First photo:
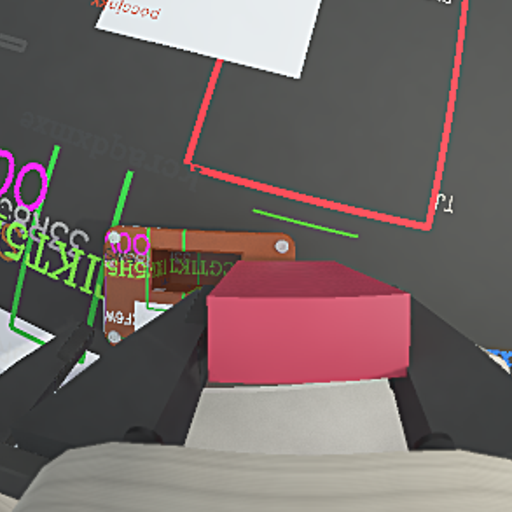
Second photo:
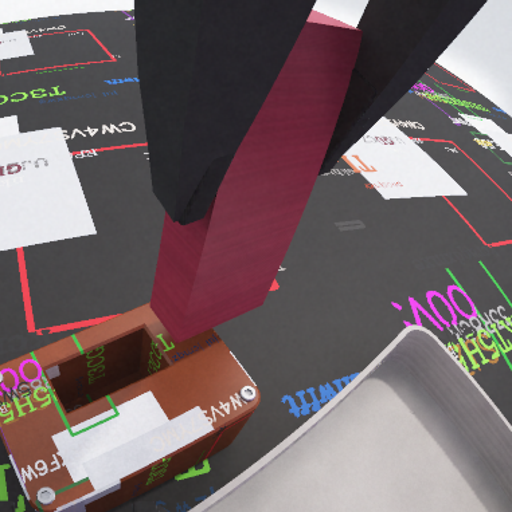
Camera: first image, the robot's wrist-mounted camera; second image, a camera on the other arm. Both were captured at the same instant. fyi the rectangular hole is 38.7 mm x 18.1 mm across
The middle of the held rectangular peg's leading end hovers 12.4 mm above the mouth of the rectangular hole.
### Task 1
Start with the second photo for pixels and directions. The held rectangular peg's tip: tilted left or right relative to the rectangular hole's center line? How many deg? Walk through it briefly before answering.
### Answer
Tip at (208, 305)
50 mm back along its center line: (246, 183)
If it were straight, that would be at (238, 185)
The difference has a component of 8.0 px right
At about 3.77 px/mm, that's 8.0 / 3.77 = 2.1 mm
Its back end leans asin(2.1 / 50) = 2° that way, so its tip points left
=> left, 2°
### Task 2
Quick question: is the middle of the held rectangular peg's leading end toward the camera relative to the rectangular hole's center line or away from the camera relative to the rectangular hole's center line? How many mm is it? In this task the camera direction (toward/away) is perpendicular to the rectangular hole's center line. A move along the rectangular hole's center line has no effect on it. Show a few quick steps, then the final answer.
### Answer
The second photo: tip at (208, 305), rectangular hole at (107, 366)
The first photo: tip at (286, 282), rectangular hole at (195, 273)
Let g be the gap along the axis, d the offset away from the second photo's camera, and s the offset to the right in the second photo
s ≈ 30.6 mm
In the second photo it looks 20.1 mm out along the axis: 0.5 g + 0.85 d - 0.18 s = 20.1
In the first photo it looks -30.0 mm out along the axis: 0.22 g - 0.89 d - 0.4 s = -30.0
Solving: g = 12.2 mm, d = 23.0 mm
=> away, 23.0 mm
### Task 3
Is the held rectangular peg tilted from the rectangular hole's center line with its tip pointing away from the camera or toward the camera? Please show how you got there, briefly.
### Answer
If it were straight, the held rectangular peg would be seen about 40° from end-on
It's seen about 42° from end-on
Its back end leans 42 - 40 = 2° away from the camera, so its tip points toward the camera
=> toward
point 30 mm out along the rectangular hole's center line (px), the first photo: (178, 280)
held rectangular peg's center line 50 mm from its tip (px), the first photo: (294, 302)
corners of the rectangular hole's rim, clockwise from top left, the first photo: (151, 249), (241, 254), (240, 296), (150, 290)
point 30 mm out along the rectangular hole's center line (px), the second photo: (106, 313)
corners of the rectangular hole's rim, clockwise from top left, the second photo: (44, 368), (143, 326), (170, 364), (66, 412)
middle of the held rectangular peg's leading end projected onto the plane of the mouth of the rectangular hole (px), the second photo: (202, 326)
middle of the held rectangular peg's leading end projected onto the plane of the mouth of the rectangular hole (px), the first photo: (286, 279)
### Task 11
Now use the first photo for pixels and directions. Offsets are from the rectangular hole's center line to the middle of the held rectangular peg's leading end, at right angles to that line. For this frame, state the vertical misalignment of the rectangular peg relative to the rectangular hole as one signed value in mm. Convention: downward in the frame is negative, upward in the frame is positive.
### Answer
-1.2 mm
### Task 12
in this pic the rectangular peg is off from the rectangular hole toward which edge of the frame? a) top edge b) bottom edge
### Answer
b
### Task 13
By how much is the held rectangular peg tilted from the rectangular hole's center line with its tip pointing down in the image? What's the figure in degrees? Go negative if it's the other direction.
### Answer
0
